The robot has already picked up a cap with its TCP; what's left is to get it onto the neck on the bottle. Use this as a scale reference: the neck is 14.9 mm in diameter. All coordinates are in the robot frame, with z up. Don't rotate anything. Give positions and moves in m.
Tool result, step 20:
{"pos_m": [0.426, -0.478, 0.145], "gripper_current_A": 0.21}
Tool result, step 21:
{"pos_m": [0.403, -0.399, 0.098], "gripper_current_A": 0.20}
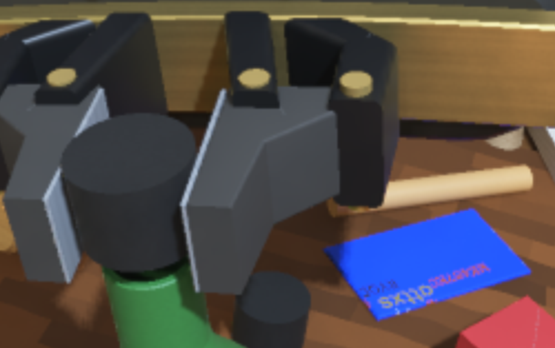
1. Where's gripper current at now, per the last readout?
0.20 A

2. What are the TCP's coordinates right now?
[0.403, -0.399, 0.098]

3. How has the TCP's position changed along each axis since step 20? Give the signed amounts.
[-0.023, 0.079, -0.047]

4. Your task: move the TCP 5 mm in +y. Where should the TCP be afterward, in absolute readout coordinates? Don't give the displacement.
[0.403, -0.394, 0.098]
